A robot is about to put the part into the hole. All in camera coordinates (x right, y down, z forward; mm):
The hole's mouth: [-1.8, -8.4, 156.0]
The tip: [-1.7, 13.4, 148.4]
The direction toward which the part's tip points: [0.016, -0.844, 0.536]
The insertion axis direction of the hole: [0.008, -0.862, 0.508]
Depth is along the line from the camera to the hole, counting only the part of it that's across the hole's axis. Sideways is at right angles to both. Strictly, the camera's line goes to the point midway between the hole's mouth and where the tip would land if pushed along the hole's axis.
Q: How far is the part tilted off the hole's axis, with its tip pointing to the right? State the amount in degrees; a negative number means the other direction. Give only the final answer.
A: 1

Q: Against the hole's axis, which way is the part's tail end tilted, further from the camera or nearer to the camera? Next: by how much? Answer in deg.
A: 2 degrees nearer

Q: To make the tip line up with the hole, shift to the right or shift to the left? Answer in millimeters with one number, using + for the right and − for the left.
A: -0.4

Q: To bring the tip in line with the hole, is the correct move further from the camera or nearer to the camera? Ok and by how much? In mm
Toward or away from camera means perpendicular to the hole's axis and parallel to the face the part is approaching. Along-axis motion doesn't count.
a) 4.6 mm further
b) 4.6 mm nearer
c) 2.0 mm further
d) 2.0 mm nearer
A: b
